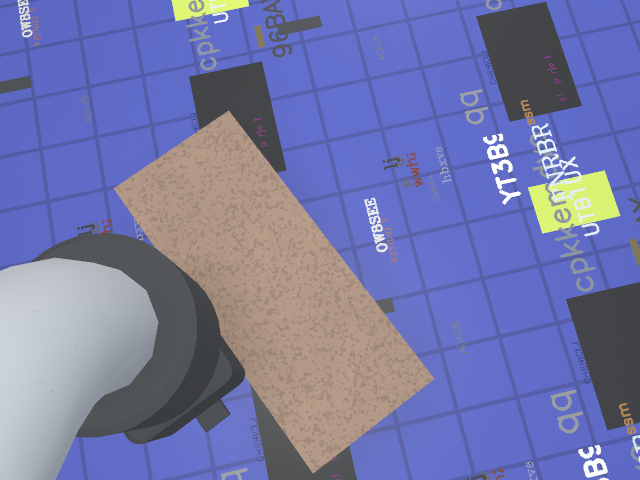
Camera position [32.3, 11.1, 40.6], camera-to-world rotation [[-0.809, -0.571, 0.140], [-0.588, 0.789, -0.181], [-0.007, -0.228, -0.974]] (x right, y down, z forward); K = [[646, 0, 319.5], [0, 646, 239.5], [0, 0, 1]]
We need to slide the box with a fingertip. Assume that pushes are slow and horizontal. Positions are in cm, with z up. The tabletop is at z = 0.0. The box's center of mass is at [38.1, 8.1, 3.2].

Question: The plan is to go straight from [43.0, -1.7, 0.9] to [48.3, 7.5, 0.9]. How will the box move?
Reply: It slides, and turns counterclockwise by about 35° (seen from above).
